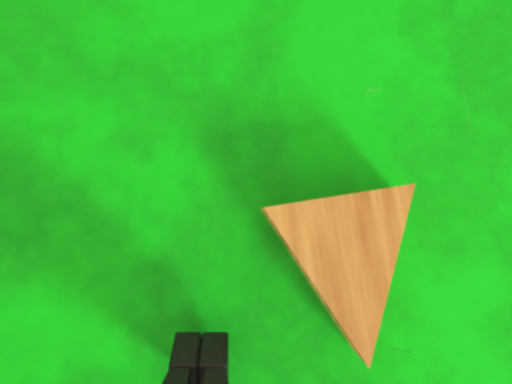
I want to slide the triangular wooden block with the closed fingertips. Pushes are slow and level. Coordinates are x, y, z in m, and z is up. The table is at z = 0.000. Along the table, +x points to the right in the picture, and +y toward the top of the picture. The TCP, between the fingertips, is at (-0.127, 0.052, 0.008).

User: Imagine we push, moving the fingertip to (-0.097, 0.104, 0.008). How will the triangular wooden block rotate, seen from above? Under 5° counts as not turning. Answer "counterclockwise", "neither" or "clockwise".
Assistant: clockwise

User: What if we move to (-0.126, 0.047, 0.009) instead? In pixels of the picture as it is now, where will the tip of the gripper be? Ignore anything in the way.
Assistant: (205, 368)
